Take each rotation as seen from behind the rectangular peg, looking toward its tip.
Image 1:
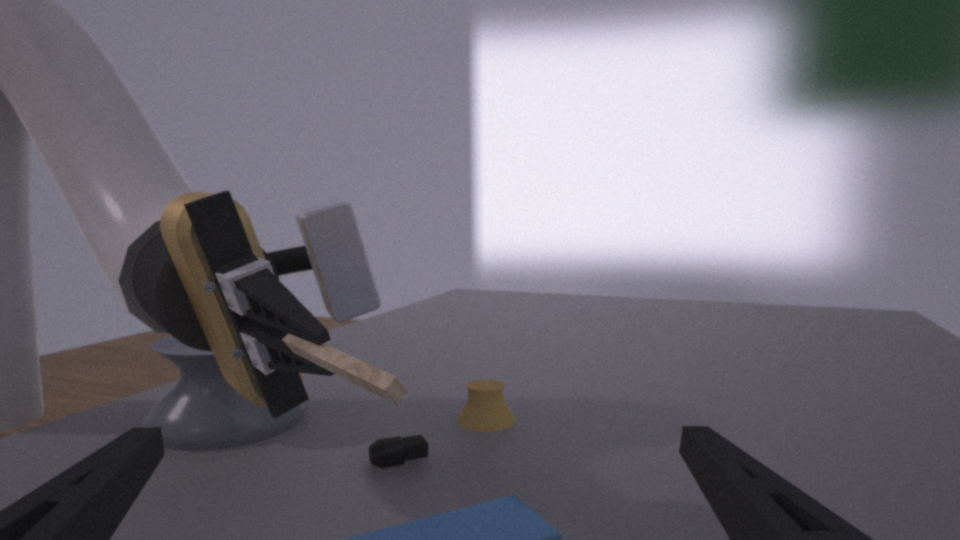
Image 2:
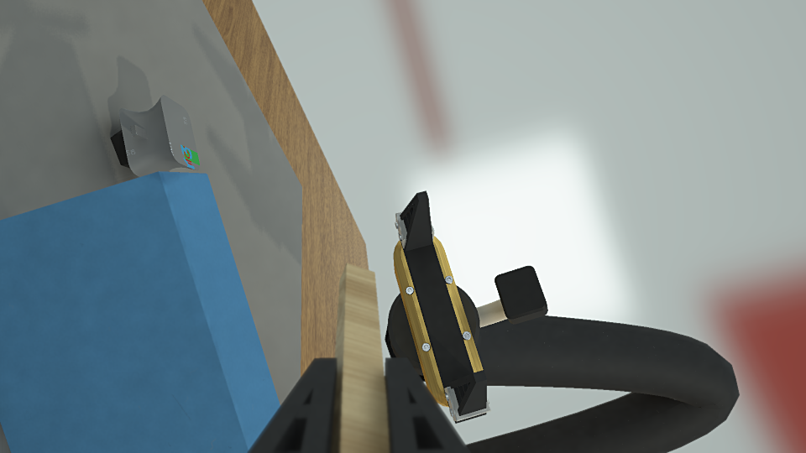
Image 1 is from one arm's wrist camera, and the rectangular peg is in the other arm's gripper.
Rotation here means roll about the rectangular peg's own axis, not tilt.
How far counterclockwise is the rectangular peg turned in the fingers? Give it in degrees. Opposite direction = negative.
-20
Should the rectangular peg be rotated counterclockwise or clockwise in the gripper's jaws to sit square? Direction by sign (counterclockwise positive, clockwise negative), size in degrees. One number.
20
